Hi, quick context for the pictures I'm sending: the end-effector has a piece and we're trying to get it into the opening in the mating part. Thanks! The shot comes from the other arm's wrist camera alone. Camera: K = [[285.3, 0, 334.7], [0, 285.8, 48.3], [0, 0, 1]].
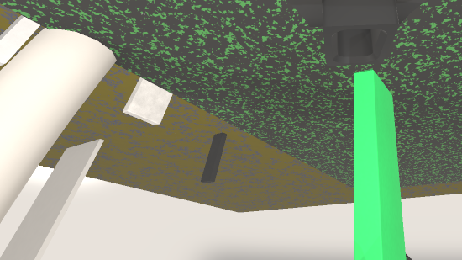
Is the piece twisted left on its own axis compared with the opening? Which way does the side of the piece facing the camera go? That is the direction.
yes

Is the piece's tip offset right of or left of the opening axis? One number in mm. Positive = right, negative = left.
4.2

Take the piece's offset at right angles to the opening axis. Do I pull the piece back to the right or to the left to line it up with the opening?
left

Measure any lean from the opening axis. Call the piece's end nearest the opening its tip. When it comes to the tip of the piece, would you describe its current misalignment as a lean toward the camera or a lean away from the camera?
Away

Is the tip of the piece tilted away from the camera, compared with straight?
Yes

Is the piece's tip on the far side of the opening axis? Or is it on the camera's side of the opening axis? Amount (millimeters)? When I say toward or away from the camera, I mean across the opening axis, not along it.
camera's side, 3.9 mm

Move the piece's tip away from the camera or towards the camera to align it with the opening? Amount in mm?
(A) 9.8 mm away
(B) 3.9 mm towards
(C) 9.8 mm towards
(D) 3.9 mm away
D

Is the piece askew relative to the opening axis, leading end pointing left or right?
right

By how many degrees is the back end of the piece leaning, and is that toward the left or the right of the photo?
3°, toward the left.

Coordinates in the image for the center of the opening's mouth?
(357, 48)

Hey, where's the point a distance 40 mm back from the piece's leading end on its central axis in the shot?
(382, 250)

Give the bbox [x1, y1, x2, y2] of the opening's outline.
[337, 30, 382, 62]

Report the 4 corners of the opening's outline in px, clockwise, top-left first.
(337, 32), (382, 30), (372, 60), (337, 62)

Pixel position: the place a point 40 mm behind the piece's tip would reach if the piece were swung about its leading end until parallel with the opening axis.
(388, 244)

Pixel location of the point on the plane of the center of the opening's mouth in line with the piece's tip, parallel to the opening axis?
(370, 42)
